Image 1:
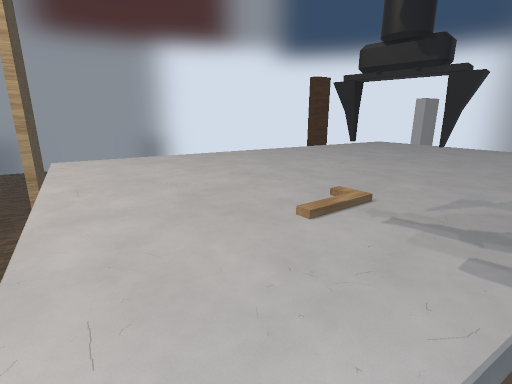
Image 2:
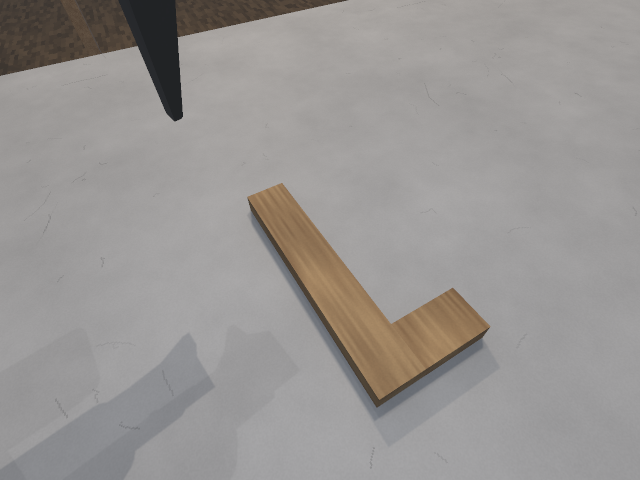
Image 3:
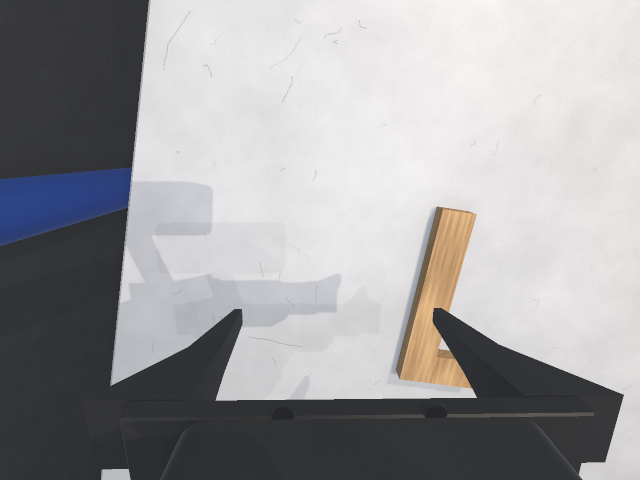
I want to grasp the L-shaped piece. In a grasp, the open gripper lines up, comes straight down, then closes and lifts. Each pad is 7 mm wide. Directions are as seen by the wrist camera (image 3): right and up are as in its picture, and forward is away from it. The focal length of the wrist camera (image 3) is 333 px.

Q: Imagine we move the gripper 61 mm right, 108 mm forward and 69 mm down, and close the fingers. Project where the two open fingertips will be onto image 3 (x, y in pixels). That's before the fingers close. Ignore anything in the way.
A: (358, 375) and (465, 374)

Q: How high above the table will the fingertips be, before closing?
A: 3 mm

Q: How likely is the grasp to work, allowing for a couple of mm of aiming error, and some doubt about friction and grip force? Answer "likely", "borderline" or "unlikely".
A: unlikely

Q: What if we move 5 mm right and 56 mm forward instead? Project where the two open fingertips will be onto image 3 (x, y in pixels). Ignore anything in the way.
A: (273, 294) and (410, 293)

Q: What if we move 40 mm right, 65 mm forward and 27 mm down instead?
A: (331, 335) and (461, 335)

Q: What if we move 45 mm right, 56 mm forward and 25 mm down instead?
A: (340, 335) and (476, 335)

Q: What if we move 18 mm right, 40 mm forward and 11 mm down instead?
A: (293, 319) and (441, 318)
